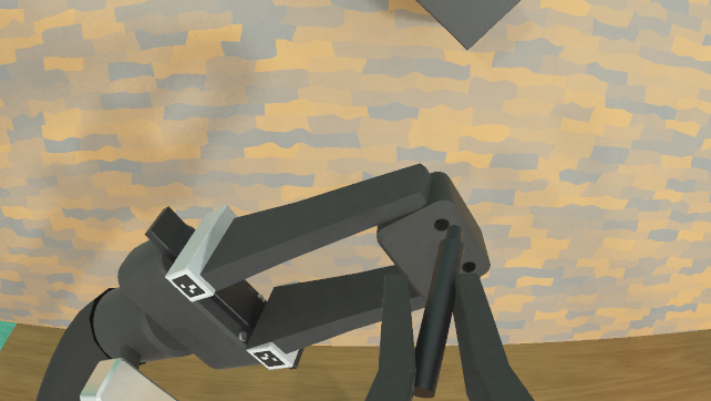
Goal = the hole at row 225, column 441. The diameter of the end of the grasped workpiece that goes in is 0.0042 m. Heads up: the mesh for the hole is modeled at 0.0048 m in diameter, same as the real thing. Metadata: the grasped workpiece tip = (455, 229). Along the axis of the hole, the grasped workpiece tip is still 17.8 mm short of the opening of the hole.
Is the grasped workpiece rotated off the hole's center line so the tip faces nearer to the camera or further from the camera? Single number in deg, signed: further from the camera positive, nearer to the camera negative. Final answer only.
-13
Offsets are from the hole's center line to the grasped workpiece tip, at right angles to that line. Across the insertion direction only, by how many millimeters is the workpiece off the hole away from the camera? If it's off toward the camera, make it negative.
-11 mm
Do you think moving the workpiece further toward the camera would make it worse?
Yes
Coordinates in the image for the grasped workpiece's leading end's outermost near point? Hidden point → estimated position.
(453, 224)
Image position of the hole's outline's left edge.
(434, 226)
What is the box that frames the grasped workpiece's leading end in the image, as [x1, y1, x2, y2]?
[447, 224, 462, 234]
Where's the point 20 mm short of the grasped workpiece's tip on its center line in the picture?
(442, 291)
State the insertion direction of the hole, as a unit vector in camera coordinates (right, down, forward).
[0.04, -0.59, 0.80]
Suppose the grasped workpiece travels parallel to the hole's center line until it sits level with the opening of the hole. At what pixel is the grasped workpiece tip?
(447, 195)
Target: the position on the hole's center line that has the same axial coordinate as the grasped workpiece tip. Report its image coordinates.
(447, 261)
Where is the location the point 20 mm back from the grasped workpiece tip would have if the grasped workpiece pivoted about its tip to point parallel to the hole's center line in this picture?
(464, 278)
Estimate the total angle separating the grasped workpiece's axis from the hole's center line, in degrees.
21
